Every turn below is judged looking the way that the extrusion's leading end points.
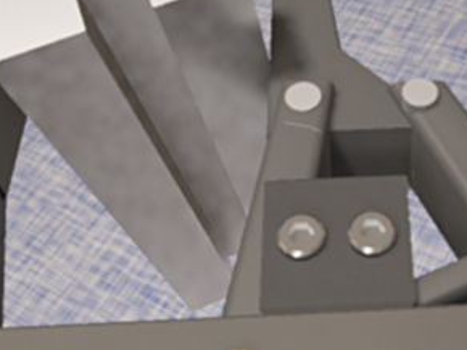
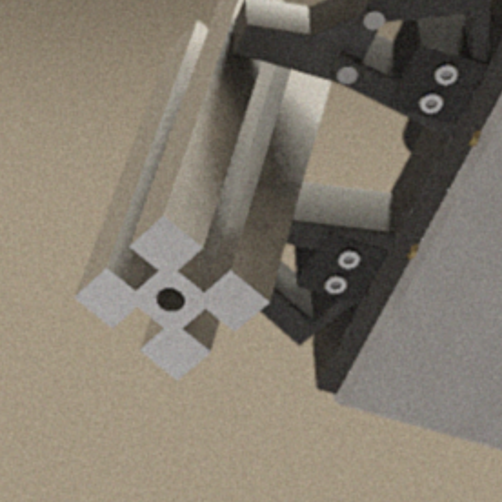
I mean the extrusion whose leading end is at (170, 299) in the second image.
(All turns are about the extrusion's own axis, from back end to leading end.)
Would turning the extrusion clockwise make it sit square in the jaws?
Yes
